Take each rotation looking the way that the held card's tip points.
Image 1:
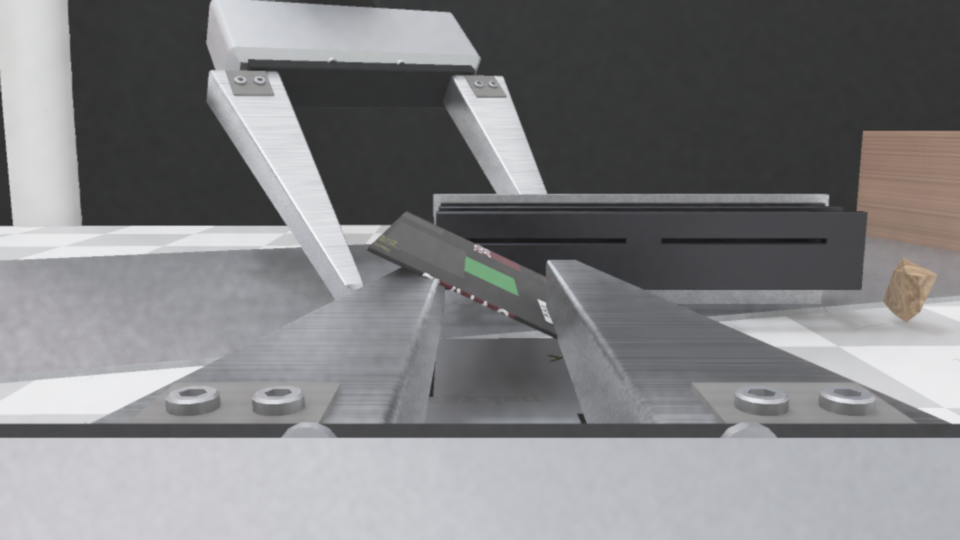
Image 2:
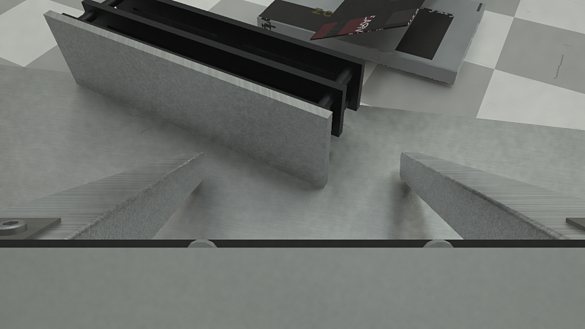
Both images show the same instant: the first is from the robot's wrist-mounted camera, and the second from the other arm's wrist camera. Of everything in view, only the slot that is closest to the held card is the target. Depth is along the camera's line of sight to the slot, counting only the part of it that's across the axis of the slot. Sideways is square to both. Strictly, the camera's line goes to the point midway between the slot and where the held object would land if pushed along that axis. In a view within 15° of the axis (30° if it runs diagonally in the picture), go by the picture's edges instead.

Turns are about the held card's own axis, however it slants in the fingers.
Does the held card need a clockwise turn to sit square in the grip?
No
